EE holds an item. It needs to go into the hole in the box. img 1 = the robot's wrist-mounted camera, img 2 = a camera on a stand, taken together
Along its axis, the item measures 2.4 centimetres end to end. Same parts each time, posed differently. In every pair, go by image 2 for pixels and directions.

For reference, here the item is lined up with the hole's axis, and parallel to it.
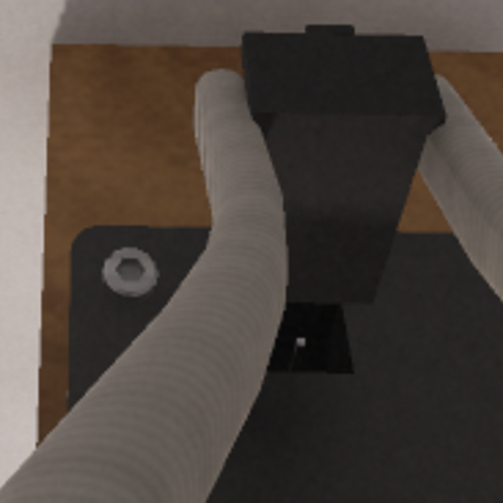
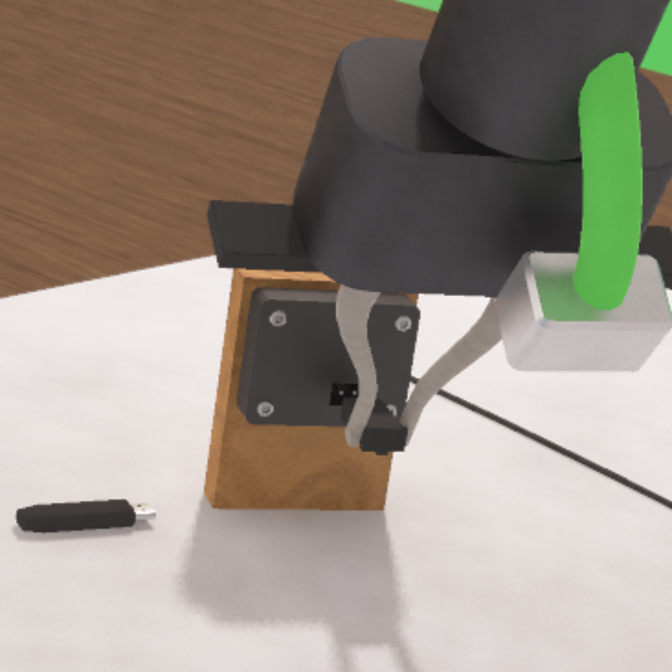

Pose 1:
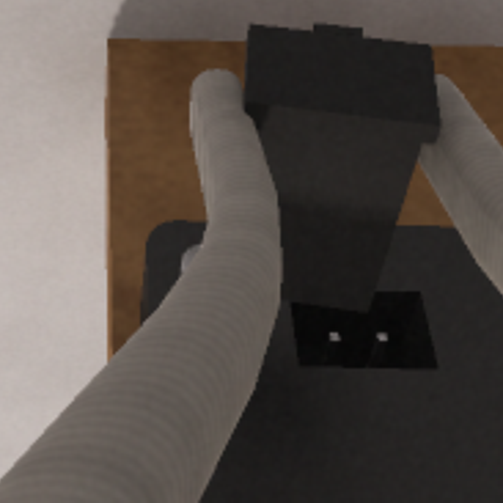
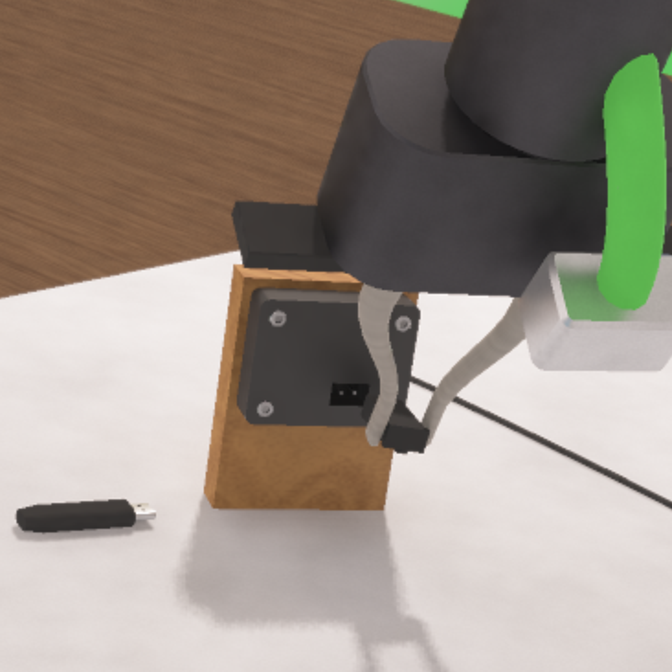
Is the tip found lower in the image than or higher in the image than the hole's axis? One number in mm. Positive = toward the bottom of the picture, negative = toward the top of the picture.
1.1
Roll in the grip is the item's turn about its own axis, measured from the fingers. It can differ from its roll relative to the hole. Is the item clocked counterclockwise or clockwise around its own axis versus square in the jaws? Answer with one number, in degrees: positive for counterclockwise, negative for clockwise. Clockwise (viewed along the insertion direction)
-7.6
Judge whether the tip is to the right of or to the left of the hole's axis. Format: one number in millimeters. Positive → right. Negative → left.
6.9
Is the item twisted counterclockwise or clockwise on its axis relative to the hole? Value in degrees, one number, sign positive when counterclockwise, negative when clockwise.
-7.6
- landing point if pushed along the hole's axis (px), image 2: (371, 395)
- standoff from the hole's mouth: 9.3 mm

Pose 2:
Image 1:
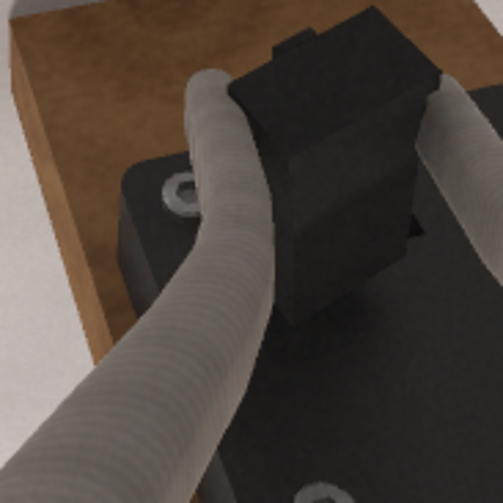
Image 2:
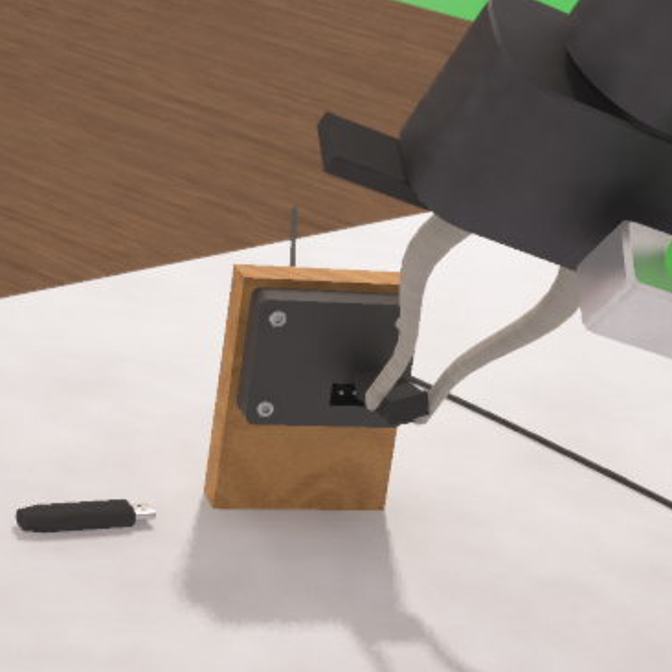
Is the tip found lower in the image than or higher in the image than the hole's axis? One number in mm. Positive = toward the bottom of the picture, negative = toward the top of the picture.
-4.7
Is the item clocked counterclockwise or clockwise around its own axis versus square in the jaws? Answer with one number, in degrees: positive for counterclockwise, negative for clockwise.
29.6
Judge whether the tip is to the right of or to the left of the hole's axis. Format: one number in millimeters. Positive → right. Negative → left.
6.0
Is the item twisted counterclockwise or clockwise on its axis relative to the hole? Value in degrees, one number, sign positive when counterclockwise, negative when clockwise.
13.2
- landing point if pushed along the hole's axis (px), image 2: (368, 378)
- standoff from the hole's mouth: 3.1 mm
